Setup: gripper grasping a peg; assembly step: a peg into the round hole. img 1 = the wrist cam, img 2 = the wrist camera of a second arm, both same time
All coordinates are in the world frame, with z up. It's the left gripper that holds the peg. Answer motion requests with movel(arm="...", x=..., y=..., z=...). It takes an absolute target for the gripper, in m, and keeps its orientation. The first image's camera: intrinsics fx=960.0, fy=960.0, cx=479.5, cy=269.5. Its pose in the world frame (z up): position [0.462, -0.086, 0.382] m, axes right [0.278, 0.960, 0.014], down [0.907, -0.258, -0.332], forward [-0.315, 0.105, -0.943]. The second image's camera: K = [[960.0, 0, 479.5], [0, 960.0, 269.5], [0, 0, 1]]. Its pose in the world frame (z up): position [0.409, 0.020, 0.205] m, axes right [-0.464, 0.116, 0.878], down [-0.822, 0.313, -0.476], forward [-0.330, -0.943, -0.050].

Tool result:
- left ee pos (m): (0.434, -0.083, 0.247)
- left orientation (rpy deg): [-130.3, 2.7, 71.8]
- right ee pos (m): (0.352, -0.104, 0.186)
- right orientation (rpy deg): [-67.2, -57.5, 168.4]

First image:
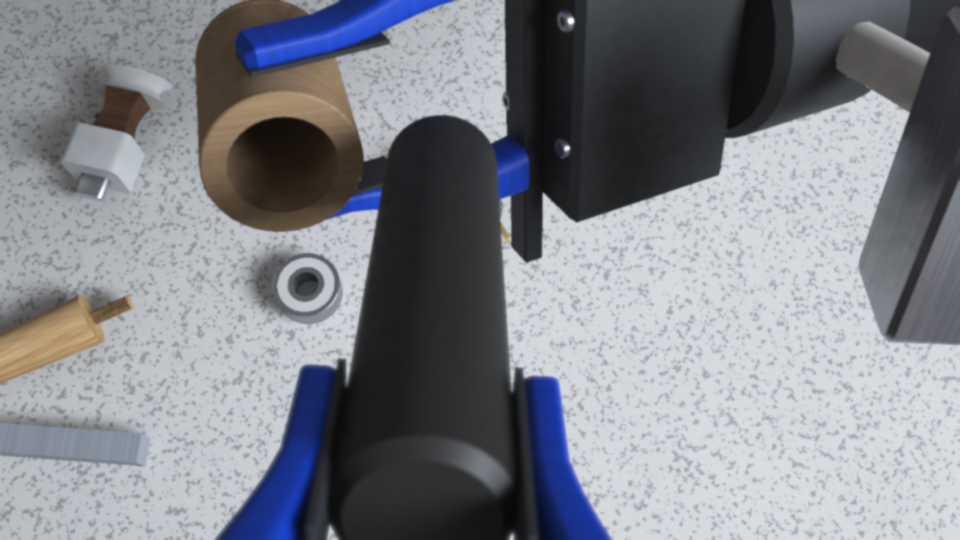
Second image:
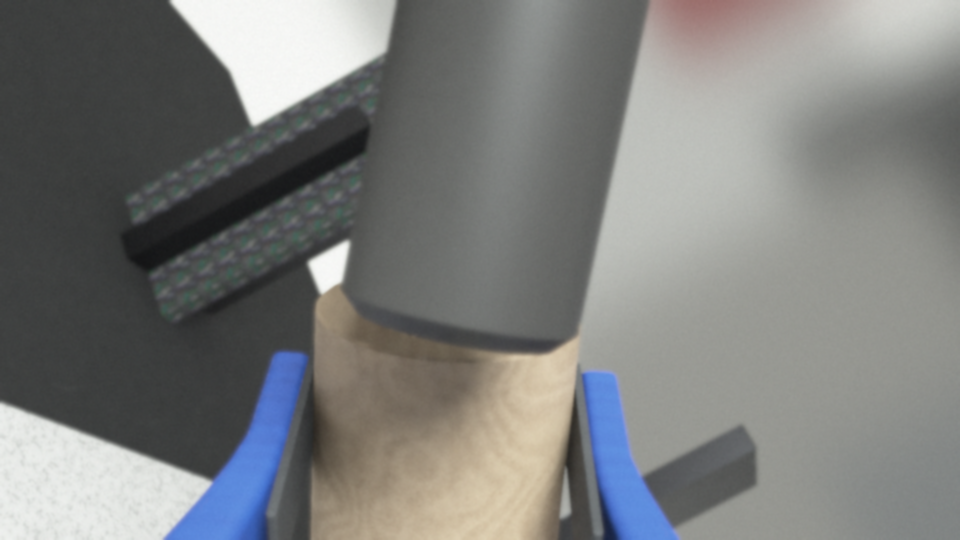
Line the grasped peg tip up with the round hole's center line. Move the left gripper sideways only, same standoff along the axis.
movel(arm="left", x=0.432, y=-0.116, z=0.249)
